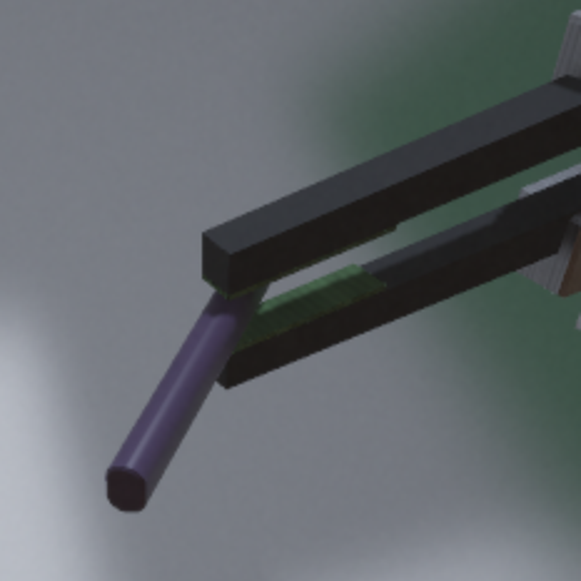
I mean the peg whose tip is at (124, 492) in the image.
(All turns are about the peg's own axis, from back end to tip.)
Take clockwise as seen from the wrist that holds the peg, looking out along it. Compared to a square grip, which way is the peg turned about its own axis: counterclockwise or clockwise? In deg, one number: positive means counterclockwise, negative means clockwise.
3.1
